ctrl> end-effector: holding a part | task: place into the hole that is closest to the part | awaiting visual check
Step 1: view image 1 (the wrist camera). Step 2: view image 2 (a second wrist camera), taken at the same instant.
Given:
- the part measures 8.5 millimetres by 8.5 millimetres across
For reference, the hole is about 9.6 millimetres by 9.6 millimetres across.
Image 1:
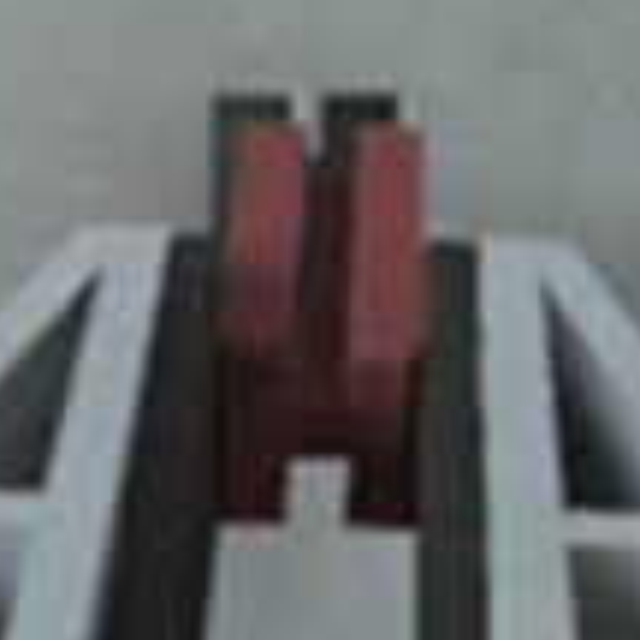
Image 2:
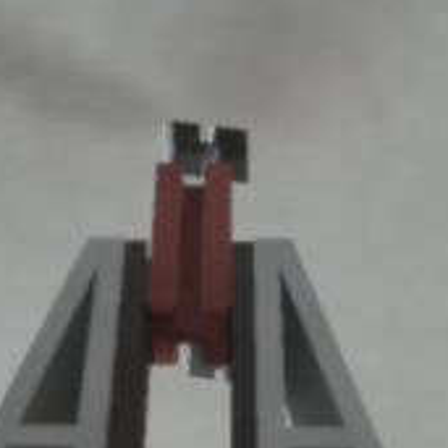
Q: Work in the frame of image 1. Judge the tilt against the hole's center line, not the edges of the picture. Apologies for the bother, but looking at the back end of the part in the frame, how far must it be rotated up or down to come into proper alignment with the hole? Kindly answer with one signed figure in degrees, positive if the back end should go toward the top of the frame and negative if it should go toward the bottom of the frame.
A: +16.5°

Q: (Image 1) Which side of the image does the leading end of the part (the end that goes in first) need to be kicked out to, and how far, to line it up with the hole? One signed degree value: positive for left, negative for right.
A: 10.2°

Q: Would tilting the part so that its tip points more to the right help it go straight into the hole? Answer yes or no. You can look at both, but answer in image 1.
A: no
